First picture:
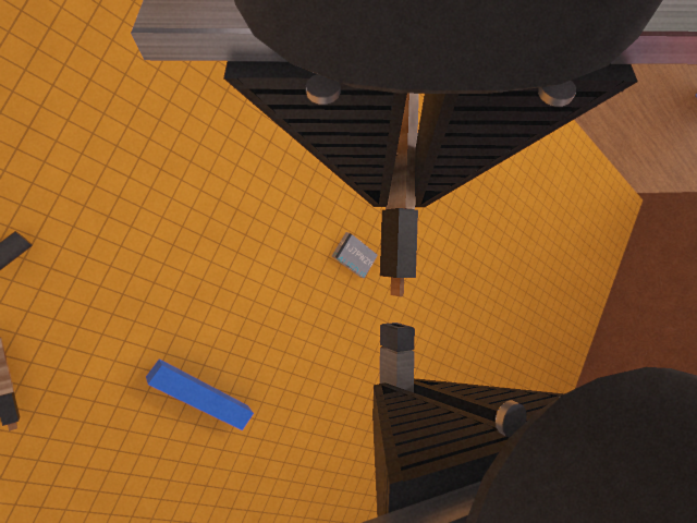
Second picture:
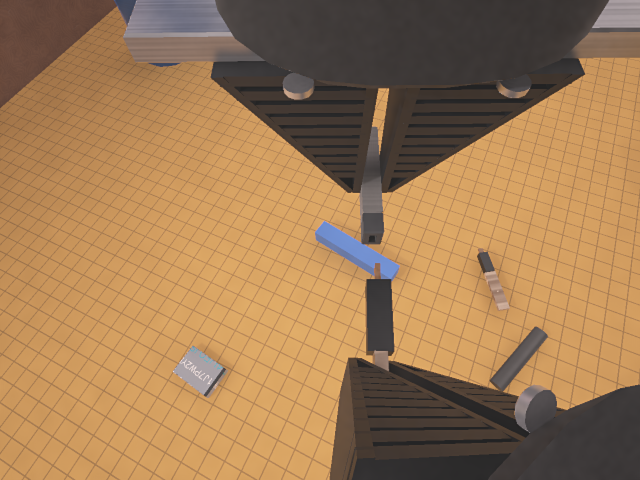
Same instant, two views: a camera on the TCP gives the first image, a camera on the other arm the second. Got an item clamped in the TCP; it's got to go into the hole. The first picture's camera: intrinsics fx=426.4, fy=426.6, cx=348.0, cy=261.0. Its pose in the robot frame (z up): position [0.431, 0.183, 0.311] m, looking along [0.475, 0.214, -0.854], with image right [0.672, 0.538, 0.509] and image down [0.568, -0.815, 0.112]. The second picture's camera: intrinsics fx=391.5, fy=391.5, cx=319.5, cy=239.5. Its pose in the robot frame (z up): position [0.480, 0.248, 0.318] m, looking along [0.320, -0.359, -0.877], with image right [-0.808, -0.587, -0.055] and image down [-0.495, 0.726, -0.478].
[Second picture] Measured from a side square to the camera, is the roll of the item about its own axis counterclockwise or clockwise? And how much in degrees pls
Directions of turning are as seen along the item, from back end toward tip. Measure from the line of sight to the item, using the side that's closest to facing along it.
Can't tell exactly from this view: somewhere between 18° clockwise and 13° counterclockwise. A closer look or another angle would help.

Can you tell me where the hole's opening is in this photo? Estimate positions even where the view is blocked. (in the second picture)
(372,239)

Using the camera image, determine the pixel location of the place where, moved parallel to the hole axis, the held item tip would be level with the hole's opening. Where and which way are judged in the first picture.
(396,325)

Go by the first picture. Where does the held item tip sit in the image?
(396,295)

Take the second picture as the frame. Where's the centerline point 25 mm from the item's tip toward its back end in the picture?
(380,362)

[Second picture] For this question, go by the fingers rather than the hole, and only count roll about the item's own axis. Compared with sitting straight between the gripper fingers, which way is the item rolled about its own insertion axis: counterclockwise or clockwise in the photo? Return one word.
counterclockwise

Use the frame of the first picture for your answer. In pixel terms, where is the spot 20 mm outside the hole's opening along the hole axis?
(398,250)

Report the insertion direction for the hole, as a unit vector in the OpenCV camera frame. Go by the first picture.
[-0.01, 1.00, 0.03]

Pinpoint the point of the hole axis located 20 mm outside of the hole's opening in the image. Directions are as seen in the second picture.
(376,310)

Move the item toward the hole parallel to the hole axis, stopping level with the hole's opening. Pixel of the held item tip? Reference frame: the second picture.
(375,238)

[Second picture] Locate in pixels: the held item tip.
(377,265)

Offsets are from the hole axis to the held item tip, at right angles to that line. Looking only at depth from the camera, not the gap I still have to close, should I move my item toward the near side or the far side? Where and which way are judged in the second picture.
Toward the far side.

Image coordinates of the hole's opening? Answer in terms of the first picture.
(397,325)

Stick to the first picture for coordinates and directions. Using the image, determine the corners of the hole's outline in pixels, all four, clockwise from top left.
(389,324), (395,323), (405,326), (399,326)

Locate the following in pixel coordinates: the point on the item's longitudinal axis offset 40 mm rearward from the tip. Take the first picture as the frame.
(401,144)
